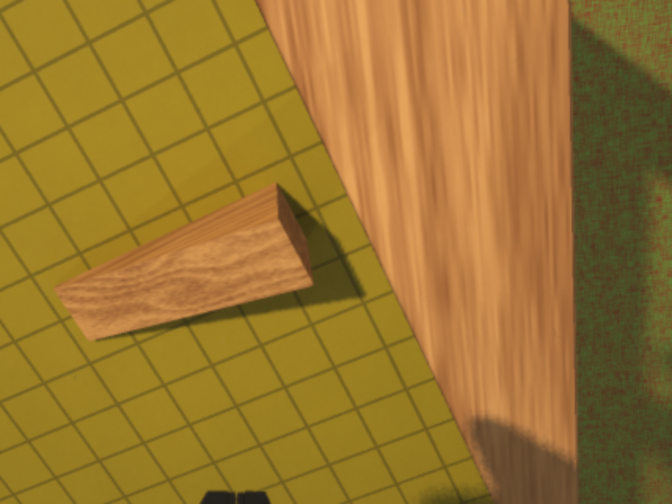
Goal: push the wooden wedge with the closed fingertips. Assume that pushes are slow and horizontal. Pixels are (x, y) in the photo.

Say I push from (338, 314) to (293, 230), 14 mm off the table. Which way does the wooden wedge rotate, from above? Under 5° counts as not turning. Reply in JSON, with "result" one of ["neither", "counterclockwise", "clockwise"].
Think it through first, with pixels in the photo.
In the photo, it goes mostly up.
The center of mass is at (207, 263).
The push's line passes right of the center of mass.
Pushing up, right of the center of mass, turns it counterclockwise.
Answer: {"result": "counterclockwise"}
